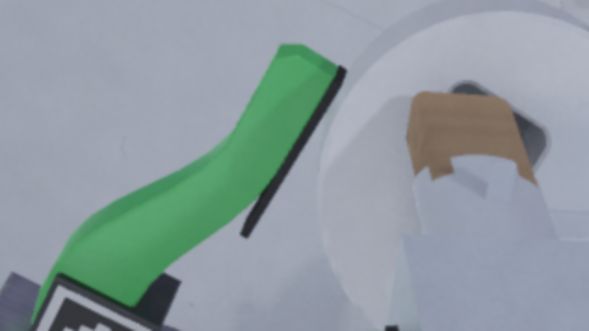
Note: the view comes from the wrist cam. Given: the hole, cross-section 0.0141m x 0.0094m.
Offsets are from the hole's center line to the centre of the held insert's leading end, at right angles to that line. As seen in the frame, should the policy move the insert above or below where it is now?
Below
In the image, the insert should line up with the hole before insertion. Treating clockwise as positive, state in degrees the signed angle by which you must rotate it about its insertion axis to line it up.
+25°
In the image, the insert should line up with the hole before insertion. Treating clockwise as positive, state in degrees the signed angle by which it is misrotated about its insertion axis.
-25°
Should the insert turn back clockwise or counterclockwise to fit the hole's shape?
clockwise
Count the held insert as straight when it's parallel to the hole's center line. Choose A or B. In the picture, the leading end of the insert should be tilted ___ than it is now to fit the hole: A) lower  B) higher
A
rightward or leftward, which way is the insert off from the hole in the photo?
leftward
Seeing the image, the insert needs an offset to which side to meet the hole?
The right
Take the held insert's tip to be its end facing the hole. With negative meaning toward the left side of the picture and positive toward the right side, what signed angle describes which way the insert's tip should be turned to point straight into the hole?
+4°
